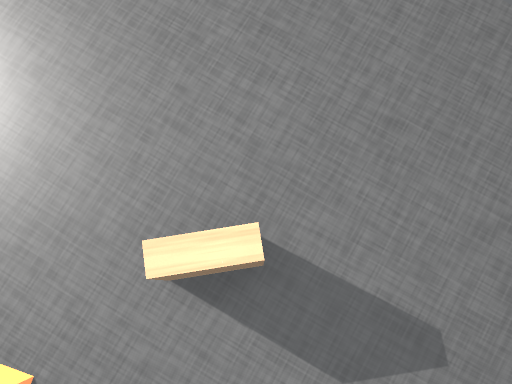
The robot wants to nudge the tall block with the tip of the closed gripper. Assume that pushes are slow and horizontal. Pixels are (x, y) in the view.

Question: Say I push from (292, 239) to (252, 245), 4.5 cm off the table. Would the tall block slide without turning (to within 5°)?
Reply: Yes
